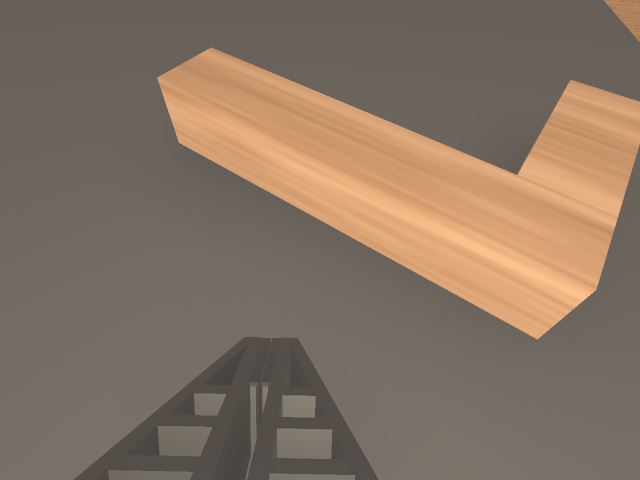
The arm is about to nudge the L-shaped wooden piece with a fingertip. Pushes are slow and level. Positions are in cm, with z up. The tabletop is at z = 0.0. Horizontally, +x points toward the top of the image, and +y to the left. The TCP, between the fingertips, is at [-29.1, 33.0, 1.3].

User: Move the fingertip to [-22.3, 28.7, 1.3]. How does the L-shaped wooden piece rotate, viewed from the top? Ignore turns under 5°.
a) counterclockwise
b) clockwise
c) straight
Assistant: c
